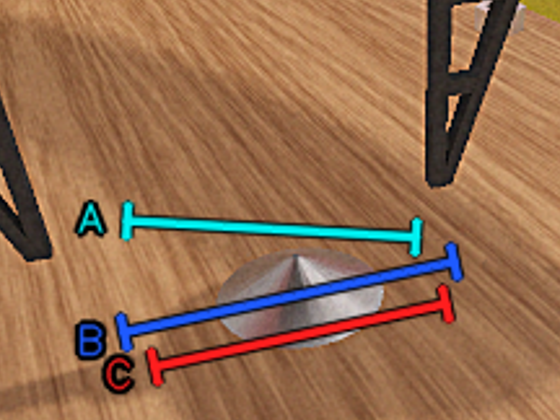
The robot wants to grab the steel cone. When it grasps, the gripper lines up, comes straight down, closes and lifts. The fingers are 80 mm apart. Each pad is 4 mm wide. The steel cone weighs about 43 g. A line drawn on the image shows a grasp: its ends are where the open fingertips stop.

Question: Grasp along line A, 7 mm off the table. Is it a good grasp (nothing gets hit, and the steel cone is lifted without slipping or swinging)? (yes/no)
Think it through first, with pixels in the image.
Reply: Open fingertips: [127, 220] and [415, 237]
Way in: clear.
Between the pads: nothing. They close 4 mm short of it.
Answer: no
